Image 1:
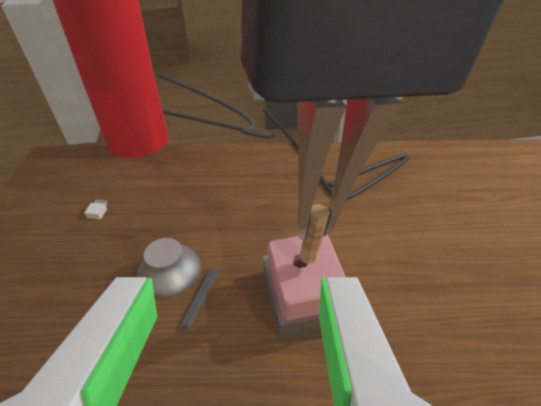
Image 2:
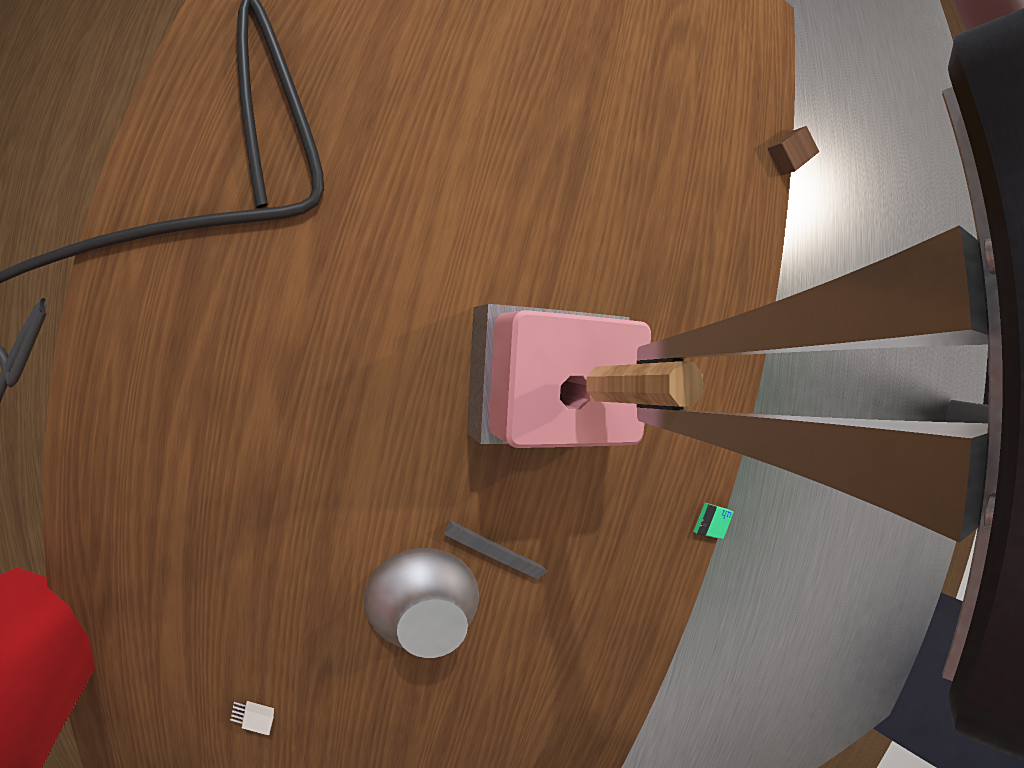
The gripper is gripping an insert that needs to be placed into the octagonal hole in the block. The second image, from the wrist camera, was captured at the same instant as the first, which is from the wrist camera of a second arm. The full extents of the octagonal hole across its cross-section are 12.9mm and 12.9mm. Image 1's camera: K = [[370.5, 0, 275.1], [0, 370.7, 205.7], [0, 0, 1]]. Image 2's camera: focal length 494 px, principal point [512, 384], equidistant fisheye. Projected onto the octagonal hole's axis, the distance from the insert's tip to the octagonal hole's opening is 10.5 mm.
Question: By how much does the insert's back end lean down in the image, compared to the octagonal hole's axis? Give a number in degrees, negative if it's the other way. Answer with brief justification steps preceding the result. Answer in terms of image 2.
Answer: Leading end at [601, 384]
30 mm back along its center line: [648, 384]
If it were straight, that would be at [647, 392]
The difference has a component of 8.7 px up in the image
At about 3.16 px/mm, that's 8.7 / 3.16 = 2.8 mm
Its back end leans asin(2.8 / 30) = 5° that way, so its leading end points down in the image
Final answer: -5
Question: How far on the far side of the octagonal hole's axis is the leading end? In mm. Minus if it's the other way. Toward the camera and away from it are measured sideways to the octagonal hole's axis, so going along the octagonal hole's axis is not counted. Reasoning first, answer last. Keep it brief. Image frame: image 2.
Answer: Image 2: leading end at [601, 384], octagonal hole at [575, 392]
Image 1: leading end at [308, 256], octagonal hole at [300, 261]
Let g be the gap along the axis, d the offset away from image 2's camera, and s the offset downward in image 2
s ≈ -5.3 mm
In image 2 it looks 8.6 mm out along the axis: 0.46 g + 0.89 d + 0.03 s = 8.6
In image 1 it looks 3.5 mm out along the axis: 0.6 g - 0.79 d - 0.13 s = 3.5
Solving: g = 10.5 mm, d = 4.4 mm
Final answer: 4.4
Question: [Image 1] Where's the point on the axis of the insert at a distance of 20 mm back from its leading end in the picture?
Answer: [312, 239]
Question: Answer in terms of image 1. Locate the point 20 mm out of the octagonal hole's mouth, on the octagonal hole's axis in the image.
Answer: [301, 244]
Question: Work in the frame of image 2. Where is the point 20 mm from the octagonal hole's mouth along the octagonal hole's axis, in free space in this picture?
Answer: [601, 399]
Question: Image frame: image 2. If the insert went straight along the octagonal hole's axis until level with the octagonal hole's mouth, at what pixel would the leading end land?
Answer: [588, 381]
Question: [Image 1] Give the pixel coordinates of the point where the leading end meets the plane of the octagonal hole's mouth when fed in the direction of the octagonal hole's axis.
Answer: [307, 265]
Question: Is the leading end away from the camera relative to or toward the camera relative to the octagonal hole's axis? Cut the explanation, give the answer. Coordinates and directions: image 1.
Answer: toward
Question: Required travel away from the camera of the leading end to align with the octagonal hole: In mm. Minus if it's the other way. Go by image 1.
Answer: 3.4
